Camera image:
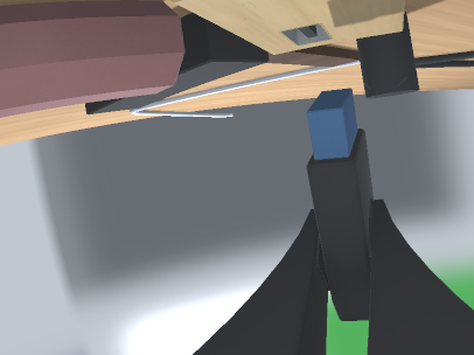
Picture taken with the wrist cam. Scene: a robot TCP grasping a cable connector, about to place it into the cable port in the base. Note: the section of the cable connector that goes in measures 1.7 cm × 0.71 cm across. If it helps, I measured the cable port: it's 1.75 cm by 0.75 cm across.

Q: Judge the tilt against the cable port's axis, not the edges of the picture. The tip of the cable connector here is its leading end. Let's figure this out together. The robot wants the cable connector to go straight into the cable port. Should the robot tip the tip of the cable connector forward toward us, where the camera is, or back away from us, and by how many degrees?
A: Back away from us, 17 degrees.
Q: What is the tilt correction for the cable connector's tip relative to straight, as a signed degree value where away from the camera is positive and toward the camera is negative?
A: +17°
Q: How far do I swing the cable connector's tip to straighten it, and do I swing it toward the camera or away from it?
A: 17°, away from the camera
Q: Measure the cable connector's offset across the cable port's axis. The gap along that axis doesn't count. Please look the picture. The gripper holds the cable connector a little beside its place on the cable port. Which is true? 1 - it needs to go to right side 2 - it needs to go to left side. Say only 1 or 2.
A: 2
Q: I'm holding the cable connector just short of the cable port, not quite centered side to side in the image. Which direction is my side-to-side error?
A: Rightward.
